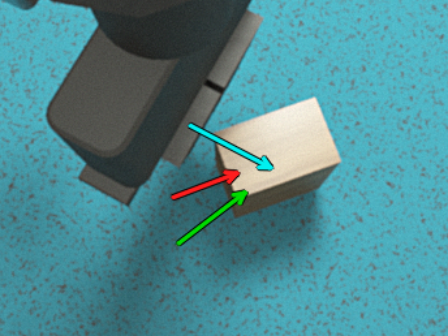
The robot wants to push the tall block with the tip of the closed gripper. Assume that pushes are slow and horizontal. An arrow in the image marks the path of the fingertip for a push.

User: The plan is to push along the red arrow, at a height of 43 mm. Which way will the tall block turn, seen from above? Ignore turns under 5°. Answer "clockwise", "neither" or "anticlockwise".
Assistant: neither
